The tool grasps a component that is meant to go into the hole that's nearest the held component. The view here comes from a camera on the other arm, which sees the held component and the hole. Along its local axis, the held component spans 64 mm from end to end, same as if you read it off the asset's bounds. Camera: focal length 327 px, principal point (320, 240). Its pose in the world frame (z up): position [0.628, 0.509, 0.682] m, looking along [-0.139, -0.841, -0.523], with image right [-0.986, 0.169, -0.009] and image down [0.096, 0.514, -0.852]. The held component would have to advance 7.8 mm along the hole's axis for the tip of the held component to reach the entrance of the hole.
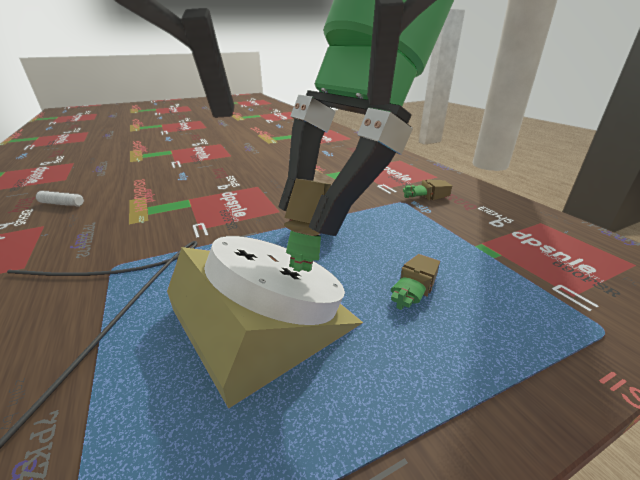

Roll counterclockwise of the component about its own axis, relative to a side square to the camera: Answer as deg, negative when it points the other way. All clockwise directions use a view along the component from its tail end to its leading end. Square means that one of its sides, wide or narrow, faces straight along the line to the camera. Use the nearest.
-19
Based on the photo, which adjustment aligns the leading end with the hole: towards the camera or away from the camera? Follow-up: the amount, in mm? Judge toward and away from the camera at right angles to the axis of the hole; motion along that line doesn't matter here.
Unclear from this view: probably between 2.0 mm away and 12.0 mm away. A closer look or another angle would help.
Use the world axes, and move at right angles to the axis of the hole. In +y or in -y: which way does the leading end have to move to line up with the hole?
-y
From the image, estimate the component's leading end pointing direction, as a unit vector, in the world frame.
[0.22, 0.30, -0.93]
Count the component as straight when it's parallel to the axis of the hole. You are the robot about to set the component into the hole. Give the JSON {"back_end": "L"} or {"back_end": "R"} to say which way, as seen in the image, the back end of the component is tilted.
{"back_end": "L"}
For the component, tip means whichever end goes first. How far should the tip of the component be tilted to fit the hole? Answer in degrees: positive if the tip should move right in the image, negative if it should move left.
-13°
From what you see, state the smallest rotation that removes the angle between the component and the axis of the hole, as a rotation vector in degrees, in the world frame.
[-3, -12, -5]
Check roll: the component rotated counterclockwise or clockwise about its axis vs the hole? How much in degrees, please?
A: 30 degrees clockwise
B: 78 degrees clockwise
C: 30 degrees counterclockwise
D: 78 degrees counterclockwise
C
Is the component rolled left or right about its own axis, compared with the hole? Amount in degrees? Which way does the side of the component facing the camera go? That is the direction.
Right, 30 degrees
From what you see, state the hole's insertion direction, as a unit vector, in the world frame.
[0.44, 0.23, -0.87]
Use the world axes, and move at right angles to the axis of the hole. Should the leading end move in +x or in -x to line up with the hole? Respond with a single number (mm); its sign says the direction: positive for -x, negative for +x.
-3.7
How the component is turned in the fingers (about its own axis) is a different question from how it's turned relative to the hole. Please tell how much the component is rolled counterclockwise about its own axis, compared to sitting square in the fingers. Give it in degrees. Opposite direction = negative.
31
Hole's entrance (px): (290, 273)
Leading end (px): (300, 268)
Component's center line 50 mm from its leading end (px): (310, 201)
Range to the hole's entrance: 24.9 cm
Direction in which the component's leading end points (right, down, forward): [-0.16, 0.97, 0.20]
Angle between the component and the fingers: 13 degrees
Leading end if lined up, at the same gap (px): (294, 264)
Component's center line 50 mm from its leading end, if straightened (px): (326, 206)
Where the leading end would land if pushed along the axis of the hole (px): (296, 278)
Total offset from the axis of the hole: 7.4 mm
